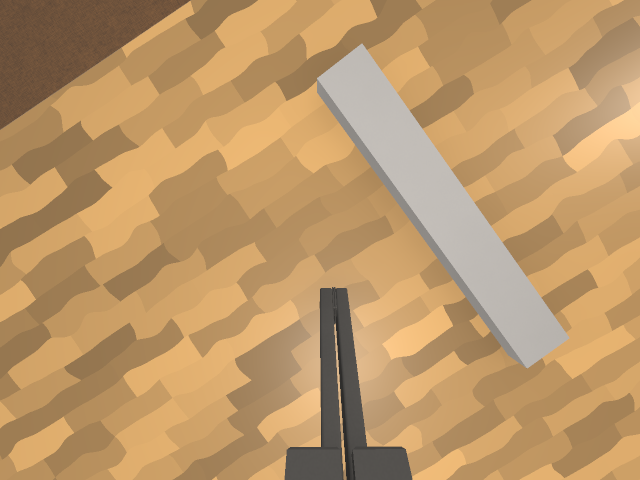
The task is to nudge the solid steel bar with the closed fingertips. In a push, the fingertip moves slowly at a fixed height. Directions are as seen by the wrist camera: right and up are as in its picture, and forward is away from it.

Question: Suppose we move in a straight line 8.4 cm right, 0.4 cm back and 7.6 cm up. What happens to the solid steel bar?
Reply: It slides, and turns clockwise by about 30° (seen from above).

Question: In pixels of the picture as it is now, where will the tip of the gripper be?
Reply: (487, 158)

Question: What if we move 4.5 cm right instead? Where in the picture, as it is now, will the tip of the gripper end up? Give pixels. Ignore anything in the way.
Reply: (412, 296)

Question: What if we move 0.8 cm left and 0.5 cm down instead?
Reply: (318, 304)

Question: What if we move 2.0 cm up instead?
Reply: (333, 260)
